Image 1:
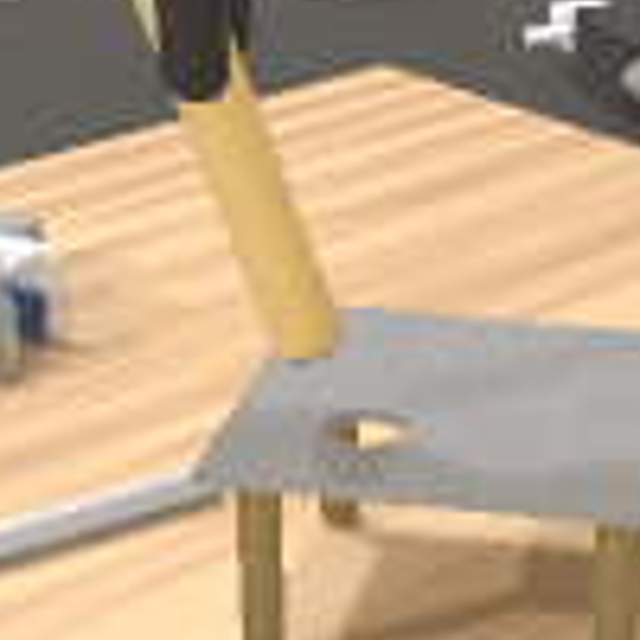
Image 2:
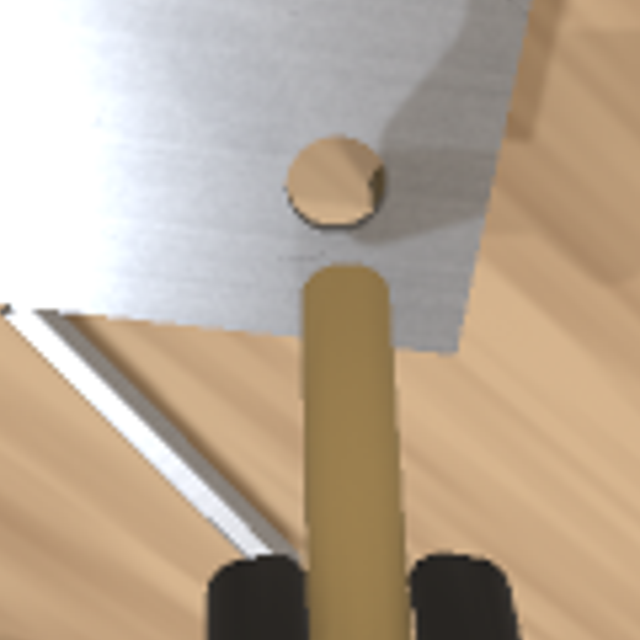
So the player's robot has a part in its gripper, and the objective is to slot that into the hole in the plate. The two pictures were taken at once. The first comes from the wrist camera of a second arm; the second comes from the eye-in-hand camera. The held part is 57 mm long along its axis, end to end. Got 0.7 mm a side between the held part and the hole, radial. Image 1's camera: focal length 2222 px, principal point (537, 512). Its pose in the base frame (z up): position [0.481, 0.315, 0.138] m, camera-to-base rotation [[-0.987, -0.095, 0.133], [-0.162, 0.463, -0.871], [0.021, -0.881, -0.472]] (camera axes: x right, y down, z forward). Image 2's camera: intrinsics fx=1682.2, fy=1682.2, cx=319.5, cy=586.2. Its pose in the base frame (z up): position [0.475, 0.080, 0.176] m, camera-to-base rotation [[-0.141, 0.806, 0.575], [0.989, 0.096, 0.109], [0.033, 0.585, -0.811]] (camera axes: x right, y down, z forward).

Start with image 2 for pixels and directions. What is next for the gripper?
Swing the part's tail end 2.4° to the right and 18.4° toward the viewer, pivoting on its tip. Shift the part 6 mm toward the viewer. Then push it straight in.
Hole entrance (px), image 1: (366, 426)
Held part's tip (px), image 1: (313, 351)
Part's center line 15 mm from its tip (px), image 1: (265, 229)
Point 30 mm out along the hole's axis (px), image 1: (362, 172)
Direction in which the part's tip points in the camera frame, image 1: [0.30, 0.85, 0.44]
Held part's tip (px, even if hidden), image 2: (344, 286)
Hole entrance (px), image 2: (337, 185)
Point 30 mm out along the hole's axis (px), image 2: (352, 336)
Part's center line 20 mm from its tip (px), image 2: (352, 457)
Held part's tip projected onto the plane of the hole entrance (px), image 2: (340, 243)
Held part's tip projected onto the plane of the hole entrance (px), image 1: (315, 426)

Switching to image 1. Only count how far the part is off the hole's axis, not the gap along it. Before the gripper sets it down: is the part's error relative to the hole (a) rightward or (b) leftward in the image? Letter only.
b
